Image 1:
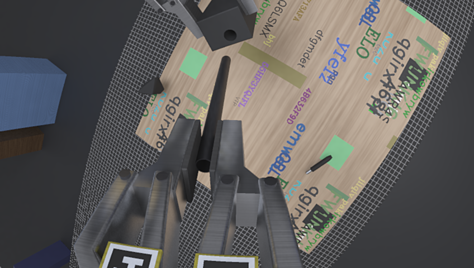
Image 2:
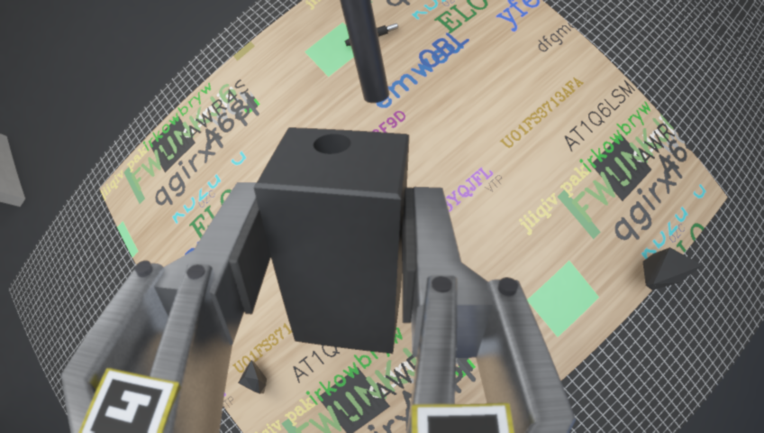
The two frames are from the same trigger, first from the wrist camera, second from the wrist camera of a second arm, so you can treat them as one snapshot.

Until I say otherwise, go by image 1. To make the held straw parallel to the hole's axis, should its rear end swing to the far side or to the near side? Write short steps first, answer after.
Tip at (226, 60)
50 mm back along its center line: (221, 82)
If it were straight, that would be at (215, 94)
The difference has a component of 11.2 px to the near side
At about 1.06 px/mm, that's 11.2 / 1.06 = 10.6 mm
Its rear end leans asin(10.6 / 50) = 12° that way, so its tip points to the far side
Final answer: far side
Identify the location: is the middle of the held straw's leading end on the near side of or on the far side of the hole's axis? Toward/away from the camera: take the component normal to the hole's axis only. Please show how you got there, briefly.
Image 1: tip at (226, 60), hole at (230, 35)
Image 2: tip at (376, 95), hole at (332, 143)
Let g be the gap along the axis, d the offset away from image 1's camera, and s the offset to the right in image 1
s ≈ 3.4 mm
In image 1 it looks 22.3 mm out along the axis: 0.45 g + 0.89 d - 0.01 s = 22.3
In image 2 it looks 14.5 mm out along the axis: 0.85 g + 0.3 d + 0.43 s = 14.5
Solving: g = 7.9 mm, d = 21.1 mm
Final answer: far side
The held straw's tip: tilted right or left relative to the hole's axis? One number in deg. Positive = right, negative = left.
-1
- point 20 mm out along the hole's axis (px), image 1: (226, 45)
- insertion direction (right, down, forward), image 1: [0.12, -0.72, 0.68]
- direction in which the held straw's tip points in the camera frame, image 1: [0.03, -0.58, 0.81]
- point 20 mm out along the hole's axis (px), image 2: (327, 83)
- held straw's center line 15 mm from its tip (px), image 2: (367, 55)
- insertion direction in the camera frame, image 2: [0.00, 0.74, 0.67]
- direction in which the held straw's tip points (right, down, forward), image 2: [0.17, 0.64, 0.75]
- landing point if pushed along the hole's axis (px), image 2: (376, 117)
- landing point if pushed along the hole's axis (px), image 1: (227, 55)
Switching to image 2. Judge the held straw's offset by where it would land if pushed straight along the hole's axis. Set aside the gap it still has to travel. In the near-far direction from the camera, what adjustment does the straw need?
Move it nearer the camera.
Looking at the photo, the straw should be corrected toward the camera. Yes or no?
Yes
